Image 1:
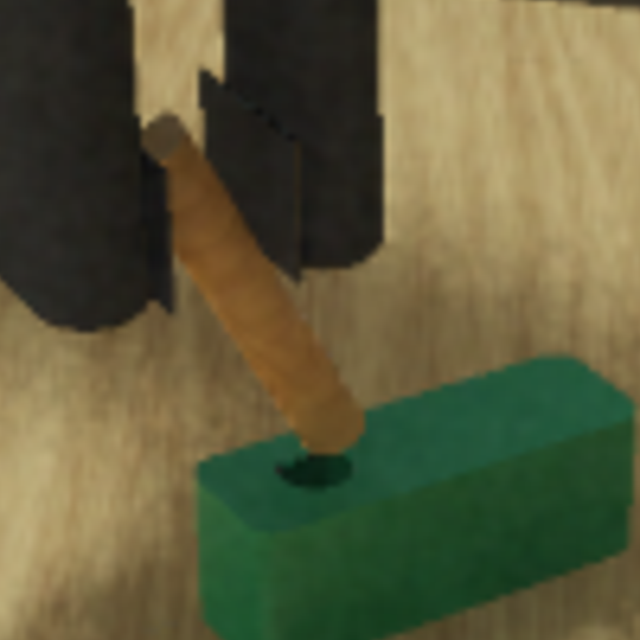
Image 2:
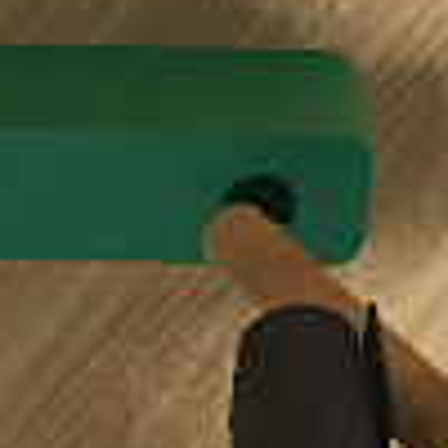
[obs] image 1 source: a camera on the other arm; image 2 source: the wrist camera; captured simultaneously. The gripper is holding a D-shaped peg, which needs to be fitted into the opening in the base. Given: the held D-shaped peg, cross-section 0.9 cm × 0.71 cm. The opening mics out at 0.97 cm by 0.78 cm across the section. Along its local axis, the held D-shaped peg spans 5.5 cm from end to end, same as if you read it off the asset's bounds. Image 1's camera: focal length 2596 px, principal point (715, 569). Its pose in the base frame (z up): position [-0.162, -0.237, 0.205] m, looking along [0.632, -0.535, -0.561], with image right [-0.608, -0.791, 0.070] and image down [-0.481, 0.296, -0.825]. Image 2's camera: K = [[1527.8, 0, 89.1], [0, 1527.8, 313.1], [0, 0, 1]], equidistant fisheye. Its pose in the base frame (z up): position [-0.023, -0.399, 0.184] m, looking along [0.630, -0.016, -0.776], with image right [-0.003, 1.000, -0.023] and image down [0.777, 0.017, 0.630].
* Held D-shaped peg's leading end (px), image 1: (333, 427)
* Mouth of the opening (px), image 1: (315, 467)
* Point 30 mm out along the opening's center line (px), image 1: (311, 263)
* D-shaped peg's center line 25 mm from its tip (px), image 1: (254, 306)
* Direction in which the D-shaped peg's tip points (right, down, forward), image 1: [0.27, 0.55, 0.79]
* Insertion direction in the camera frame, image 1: [-0.07, 0.82, 0.56]
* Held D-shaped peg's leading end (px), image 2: (232, 234)
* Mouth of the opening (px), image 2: (259, 206)
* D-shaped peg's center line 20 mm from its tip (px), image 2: (319, 314)
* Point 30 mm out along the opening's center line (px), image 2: (276, 358)
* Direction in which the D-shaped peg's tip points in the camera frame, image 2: [-0.45, -0.51, 0.73]
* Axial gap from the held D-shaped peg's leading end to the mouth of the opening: 4 mm
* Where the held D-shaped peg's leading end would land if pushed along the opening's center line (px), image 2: (230, 215)
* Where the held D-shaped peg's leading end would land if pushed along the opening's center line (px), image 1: (334, 455)
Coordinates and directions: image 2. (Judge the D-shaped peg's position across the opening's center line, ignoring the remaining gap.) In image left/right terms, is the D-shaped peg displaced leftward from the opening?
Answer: Yes
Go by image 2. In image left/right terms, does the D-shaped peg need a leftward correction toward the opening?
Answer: No
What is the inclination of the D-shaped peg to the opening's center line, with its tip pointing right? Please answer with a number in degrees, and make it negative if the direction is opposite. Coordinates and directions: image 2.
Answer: -28
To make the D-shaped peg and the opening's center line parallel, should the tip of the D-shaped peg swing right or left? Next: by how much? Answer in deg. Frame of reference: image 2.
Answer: Right, 28°
